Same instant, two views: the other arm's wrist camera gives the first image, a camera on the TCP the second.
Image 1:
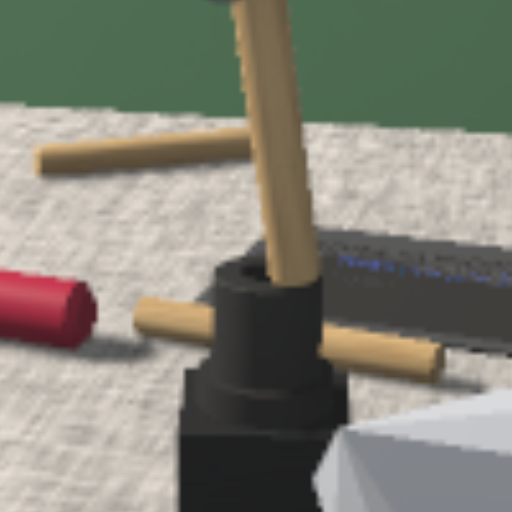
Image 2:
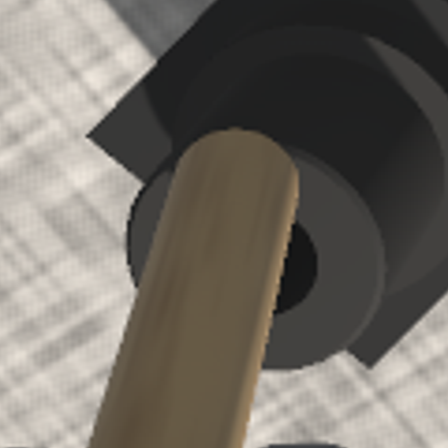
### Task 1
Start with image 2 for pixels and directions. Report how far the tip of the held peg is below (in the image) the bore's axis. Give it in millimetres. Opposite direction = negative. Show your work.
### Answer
Tip at (237, 182), bore at (253, 259)
Gap along the axis ≈ 0.8 mm
Pushed straight in, it lands at (241, 177)
Its miss has a component of 82.1 px up in the image
Scale that way ≈ 15.01 px/mm
Offset = 82.1 / 15.01 = 5.5 mm
Answer: -5.5
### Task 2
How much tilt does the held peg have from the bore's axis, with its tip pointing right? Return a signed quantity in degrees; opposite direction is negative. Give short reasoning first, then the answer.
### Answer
Tip at (237, 182)
30 mm back along its center line: (181, 392)
If it were straight, that would be at (60, 400)
The difference has a component of 116.5 px right
At about 19.2 px/mm, that's 116.5 / 19.2 = 6.1 mm
Its rear end leans asin(6.1 / 30) = 12° that way, so its tip points left
Answer: -12
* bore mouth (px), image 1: (267, 271)
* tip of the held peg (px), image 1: (295, 275)
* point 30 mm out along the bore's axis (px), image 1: (272, 68)
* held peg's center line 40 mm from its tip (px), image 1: (261, 13)
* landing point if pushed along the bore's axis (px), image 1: (295, 281)
